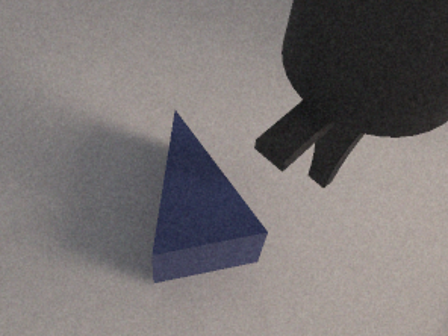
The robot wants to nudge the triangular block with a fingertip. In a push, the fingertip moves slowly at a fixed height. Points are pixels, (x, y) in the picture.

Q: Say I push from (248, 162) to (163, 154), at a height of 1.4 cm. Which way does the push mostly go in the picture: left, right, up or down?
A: left

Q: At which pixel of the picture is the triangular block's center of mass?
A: (195, 211)

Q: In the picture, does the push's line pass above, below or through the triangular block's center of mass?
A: Above it

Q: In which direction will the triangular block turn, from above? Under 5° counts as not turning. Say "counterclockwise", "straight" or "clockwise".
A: counterclockwise
